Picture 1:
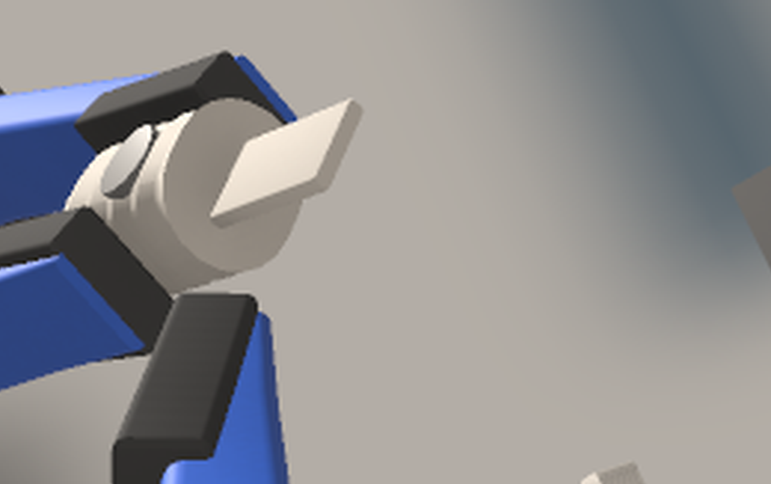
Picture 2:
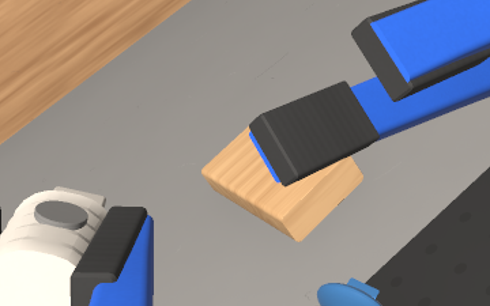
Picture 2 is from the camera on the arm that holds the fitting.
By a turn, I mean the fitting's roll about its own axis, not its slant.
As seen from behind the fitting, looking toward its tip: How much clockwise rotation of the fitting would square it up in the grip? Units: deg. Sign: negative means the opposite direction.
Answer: -13.0
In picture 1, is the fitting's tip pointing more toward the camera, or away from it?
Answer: Toward
